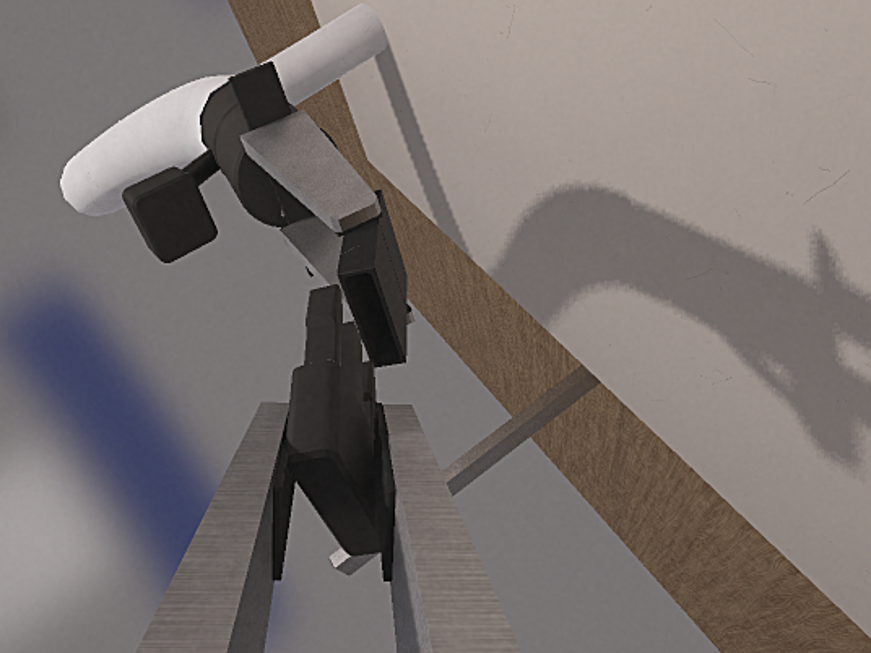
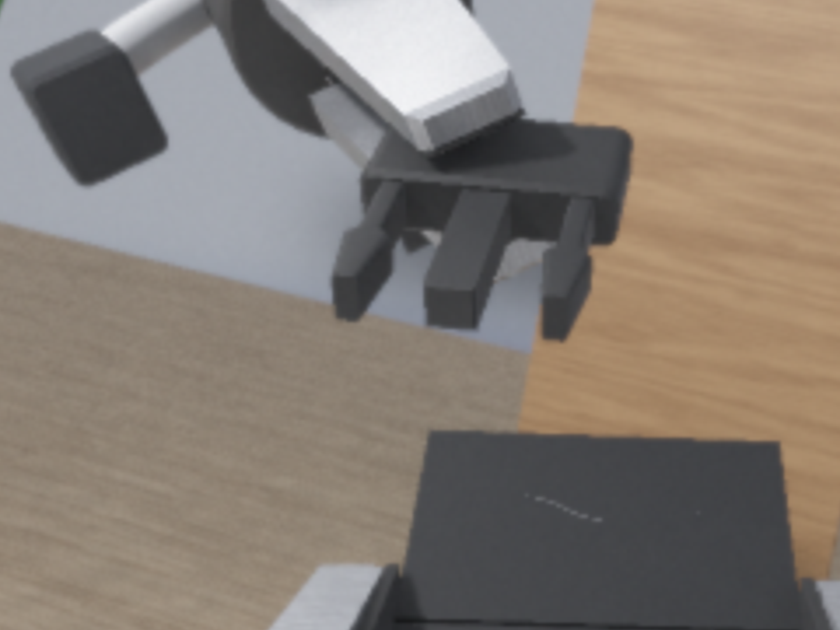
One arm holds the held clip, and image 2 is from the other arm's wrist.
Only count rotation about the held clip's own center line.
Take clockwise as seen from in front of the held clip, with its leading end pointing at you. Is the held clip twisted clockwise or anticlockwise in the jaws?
clockwise
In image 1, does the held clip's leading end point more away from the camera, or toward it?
away
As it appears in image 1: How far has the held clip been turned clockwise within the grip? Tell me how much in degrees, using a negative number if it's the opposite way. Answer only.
-19
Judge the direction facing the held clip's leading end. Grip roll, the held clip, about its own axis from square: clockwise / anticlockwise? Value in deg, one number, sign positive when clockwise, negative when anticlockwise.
+19
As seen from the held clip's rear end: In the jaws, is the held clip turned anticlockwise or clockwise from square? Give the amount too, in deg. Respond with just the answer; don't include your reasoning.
anticlockwise, 19°
